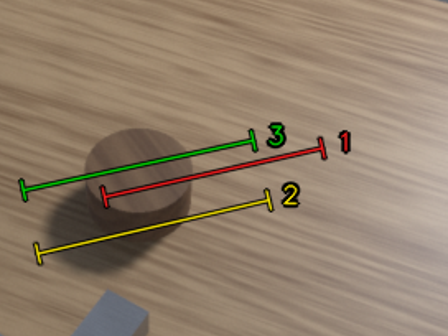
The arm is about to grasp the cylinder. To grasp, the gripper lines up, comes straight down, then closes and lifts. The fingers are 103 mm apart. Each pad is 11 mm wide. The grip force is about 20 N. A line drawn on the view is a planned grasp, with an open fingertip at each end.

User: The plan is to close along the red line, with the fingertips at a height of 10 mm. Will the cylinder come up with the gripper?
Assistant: No.
